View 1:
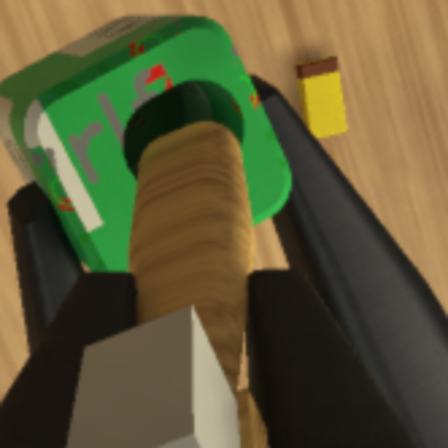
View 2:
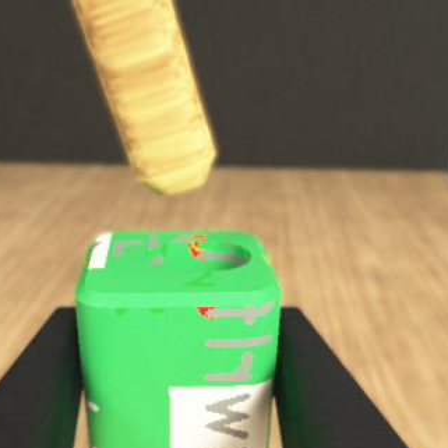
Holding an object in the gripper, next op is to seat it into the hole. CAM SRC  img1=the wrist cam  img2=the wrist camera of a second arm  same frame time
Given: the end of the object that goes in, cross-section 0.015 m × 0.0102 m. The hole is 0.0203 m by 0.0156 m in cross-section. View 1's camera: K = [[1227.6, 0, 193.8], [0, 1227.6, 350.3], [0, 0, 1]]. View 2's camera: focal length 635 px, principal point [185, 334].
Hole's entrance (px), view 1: [184, 136]
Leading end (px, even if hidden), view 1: [189, 155]
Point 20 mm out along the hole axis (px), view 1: [221, 149]
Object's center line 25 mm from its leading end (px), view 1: [190, 206]
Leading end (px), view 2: [181, 186]
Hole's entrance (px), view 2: [198, 255]
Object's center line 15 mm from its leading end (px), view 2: [155, 104]
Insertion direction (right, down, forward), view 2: [0.00, 0.88, 0.47]
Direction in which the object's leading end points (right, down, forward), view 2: [0.30, 0.83, 0.47]
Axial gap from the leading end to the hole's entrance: 13.3 mm
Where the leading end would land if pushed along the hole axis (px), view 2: [182, 255]
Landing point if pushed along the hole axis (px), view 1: [166, 146]
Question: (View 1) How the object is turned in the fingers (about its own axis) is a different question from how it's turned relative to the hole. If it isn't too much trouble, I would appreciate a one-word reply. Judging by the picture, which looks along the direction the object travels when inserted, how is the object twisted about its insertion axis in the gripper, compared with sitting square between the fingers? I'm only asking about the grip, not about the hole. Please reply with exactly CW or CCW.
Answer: CCW
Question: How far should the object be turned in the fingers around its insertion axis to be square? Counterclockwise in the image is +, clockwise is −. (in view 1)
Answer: -22.3°
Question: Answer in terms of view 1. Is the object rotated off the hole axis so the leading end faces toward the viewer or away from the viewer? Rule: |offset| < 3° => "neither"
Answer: Away
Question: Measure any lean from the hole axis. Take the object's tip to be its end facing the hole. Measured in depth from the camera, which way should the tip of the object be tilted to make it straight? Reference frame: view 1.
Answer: Toward the camera
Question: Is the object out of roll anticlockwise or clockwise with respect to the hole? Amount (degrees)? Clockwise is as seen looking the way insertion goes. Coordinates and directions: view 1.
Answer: 2.3° clockwise
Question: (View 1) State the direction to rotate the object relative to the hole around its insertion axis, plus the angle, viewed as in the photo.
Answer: counterclockwise, 2.3°
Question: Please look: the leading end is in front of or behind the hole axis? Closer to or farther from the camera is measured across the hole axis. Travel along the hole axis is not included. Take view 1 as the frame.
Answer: In front
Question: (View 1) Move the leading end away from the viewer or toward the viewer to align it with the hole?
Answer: Away
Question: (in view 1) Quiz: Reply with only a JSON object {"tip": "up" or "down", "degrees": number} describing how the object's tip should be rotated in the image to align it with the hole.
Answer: {"tip": "down", "degrees": 13.5}
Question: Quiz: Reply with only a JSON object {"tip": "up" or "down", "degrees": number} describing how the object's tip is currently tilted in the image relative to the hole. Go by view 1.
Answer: {"tip": "up", "degrees": 13.5}
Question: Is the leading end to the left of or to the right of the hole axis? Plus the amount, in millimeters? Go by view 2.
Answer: 3.2 mm left
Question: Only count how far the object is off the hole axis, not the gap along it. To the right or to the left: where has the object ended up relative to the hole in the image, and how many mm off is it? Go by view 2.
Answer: To the left, 3.2 mm
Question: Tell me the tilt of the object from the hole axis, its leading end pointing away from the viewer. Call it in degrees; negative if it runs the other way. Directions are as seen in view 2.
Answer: 1.6
